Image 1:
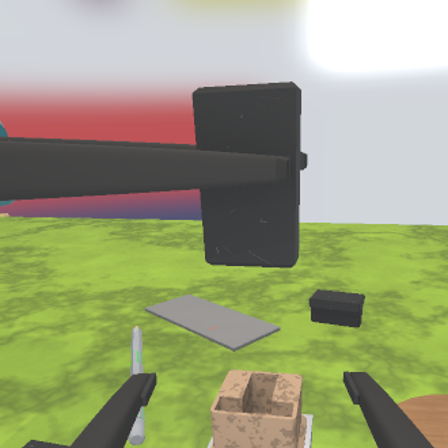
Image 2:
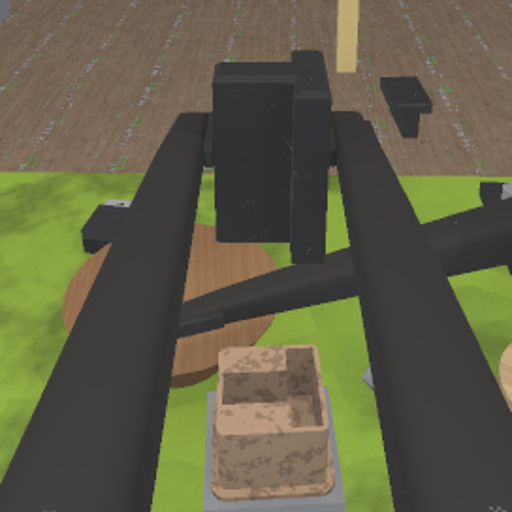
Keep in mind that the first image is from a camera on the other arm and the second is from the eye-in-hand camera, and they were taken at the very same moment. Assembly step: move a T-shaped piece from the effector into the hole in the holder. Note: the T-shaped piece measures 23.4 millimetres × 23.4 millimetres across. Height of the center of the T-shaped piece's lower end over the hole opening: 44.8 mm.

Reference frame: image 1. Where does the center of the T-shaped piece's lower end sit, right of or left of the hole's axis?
Right
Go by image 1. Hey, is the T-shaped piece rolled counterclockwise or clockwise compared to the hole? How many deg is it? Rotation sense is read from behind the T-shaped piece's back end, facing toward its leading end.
3° clockwise
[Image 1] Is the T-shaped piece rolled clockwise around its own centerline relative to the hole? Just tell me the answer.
Yes
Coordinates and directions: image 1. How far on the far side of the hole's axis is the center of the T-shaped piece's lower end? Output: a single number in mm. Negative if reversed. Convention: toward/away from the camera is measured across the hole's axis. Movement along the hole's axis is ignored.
0
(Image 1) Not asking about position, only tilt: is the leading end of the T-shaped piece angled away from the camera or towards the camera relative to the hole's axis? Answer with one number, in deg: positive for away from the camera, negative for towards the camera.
1
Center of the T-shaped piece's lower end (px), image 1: (259, 255)
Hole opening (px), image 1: (259, 392)
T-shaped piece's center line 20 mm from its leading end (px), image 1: (257, 180)
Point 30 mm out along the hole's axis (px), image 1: (257, 305)
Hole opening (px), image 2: (270, 386)
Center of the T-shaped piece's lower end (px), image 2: (268, 233)
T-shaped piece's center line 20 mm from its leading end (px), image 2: (269, 156)
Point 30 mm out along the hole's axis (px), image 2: (269, 289)
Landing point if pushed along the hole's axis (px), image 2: (270, 383)
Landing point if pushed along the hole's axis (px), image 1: (262, 392)
